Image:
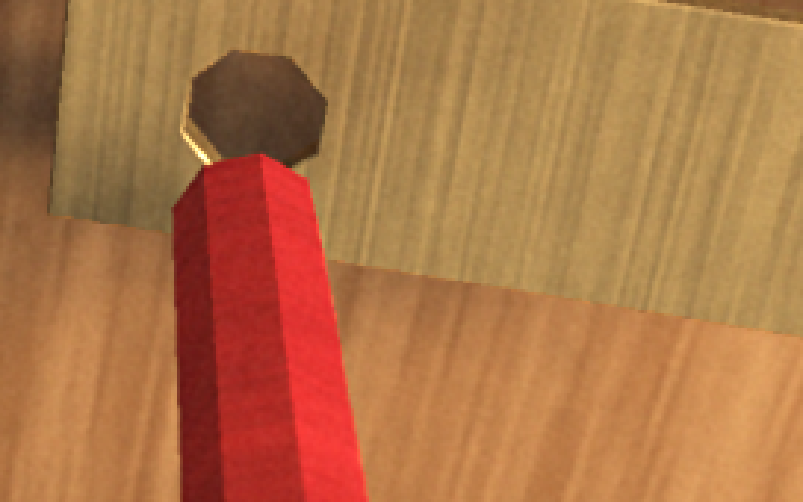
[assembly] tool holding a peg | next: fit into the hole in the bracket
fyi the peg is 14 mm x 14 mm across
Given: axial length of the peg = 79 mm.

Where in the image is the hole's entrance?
x=253, y=117

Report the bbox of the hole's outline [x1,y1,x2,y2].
[183, 52, 323, 180]

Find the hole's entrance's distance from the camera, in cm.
18.5 cm

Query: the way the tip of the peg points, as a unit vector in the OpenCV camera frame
[-0.08, -0.42, 0.91]

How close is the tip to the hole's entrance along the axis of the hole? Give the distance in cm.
1.44 cm

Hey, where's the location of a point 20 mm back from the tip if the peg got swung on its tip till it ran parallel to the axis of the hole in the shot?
x=221, y=324

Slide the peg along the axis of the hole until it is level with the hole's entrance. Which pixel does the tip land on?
x=260, y=155

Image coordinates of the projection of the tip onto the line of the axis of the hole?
x=237, y=178

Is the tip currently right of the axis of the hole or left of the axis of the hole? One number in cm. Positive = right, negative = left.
0.17

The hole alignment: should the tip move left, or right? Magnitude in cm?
0.17 cm left

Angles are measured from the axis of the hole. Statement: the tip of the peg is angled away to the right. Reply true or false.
false

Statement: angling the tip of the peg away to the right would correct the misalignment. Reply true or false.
true

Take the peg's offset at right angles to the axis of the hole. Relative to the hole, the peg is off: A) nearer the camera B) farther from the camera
B

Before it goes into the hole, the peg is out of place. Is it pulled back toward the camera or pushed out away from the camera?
Pushed out

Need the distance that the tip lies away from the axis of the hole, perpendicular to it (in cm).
0.45
